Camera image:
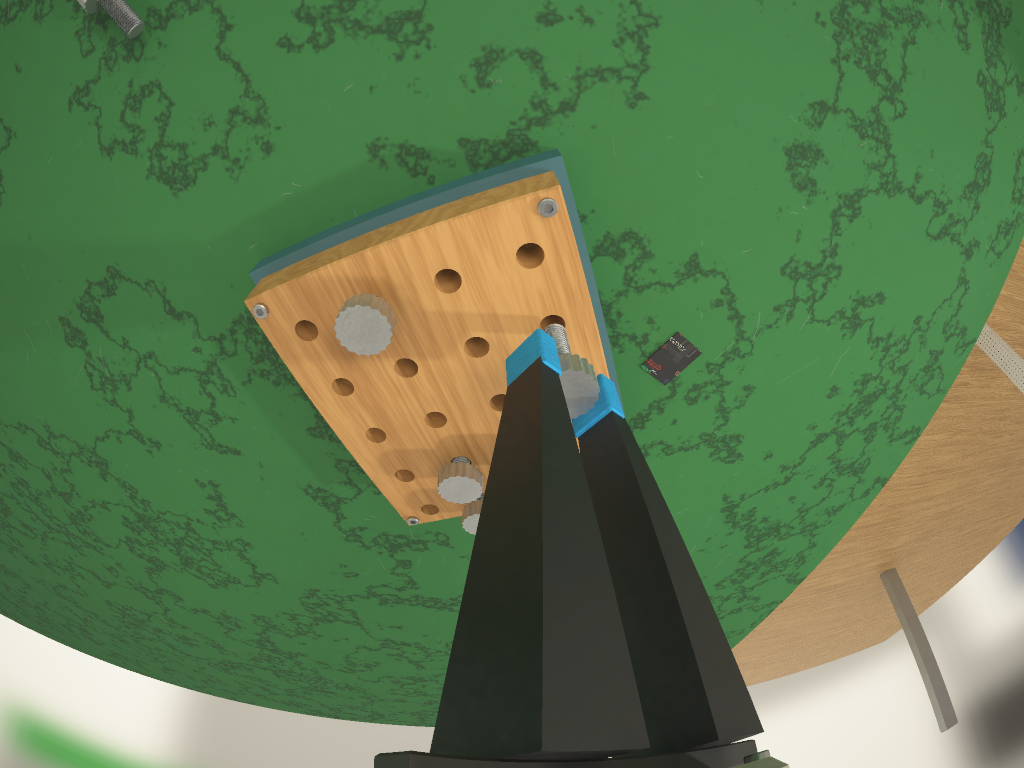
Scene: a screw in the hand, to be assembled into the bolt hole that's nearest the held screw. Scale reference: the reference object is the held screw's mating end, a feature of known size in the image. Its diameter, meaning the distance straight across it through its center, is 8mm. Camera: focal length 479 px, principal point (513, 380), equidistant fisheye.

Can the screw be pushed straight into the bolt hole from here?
Yes. It's lined up and straight, so slide it straight in.

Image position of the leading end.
(554, 332)

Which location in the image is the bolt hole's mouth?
(552, 326)

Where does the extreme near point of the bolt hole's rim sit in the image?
(550, 315)

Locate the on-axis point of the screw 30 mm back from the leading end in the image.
(566, 389)

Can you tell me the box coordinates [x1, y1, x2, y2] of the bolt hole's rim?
[539, 314, 565, 336]

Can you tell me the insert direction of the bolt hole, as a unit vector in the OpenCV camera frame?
[-0.05, -0.63, 0.78]

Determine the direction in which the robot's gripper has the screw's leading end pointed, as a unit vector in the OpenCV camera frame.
[-0.04, -0.63, 0.78]

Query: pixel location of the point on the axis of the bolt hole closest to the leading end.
(553, 332)

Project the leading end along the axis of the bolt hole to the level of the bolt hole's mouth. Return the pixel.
(553, 326)

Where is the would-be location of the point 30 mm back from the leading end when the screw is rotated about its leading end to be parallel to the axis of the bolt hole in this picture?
(566, 389)
